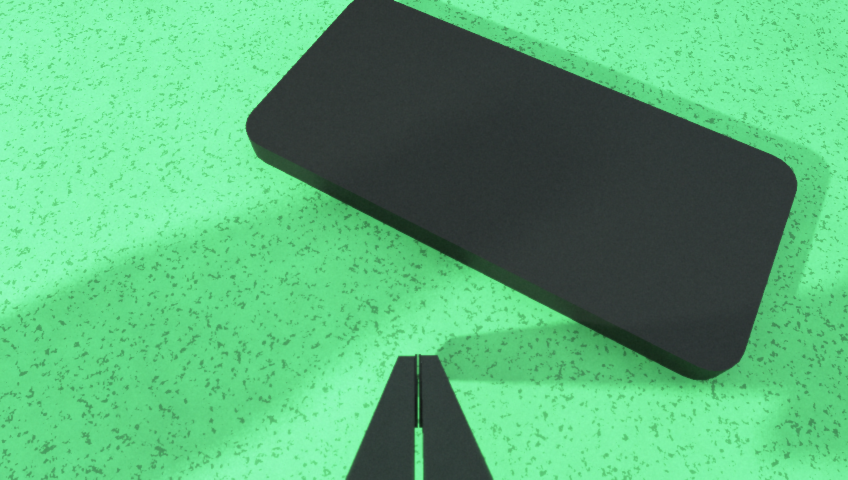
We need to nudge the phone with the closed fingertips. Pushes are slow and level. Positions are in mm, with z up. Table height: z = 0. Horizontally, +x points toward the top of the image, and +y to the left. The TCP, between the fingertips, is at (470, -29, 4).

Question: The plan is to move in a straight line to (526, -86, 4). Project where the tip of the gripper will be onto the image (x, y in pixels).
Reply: (614, 180)

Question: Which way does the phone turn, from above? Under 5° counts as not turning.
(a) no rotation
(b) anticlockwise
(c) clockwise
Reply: b

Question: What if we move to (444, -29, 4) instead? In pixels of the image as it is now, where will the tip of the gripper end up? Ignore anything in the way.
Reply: (417, 478)
